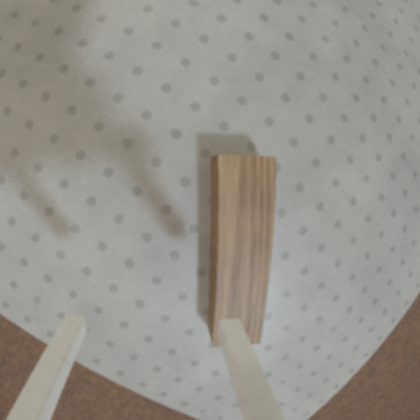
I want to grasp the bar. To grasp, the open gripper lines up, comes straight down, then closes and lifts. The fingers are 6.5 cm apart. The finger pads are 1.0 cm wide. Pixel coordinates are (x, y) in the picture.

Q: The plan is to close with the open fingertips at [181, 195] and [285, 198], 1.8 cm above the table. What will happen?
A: It's held firmly, and lifts cleanly.
